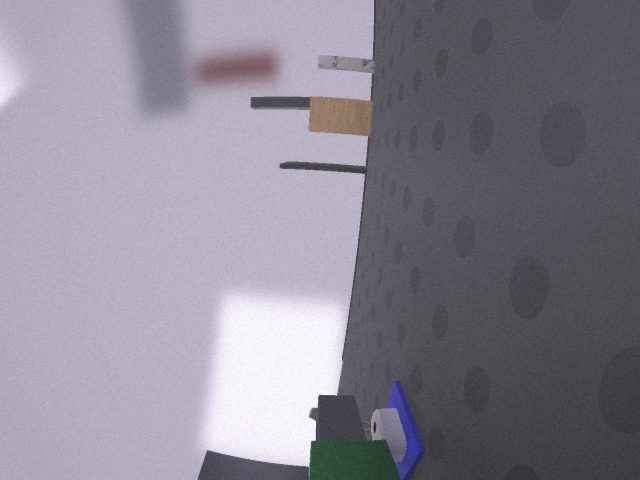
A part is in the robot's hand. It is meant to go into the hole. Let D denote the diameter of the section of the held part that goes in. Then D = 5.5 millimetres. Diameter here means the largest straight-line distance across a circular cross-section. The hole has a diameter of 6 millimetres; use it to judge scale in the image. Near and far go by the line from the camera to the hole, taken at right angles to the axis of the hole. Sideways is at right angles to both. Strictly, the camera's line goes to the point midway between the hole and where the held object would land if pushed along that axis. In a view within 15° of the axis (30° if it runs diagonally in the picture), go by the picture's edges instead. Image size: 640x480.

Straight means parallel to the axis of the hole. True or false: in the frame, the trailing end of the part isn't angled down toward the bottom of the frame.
True
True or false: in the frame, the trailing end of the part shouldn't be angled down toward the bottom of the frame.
False
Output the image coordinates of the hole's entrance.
[374, 427]
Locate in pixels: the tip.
[369, 426]
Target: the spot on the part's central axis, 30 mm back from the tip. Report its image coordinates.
[317, 414]
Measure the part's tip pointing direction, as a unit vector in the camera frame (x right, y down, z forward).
[0.94, 0.34, -0.03]
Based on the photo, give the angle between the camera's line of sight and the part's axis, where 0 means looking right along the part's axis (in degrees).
69 degrees
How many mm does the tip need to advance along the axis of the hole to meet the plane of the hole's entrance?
3.3 mm
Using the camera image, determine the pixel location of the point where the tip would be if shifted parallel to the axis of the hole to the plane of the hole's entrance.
[374, 426]
